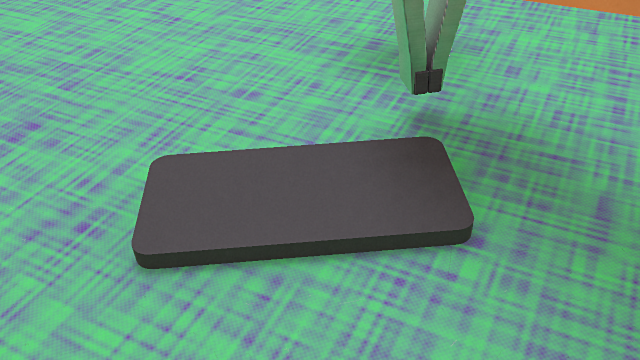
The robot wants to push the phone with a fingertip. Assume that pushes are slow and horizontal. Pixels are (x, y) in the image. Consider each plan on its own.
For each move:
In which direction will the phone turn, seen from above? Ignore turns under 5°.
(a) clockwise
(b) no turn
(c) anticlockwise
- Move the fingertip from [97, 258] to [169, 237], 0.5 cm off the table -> b
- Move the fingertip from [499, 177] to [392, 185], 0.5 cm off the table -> b
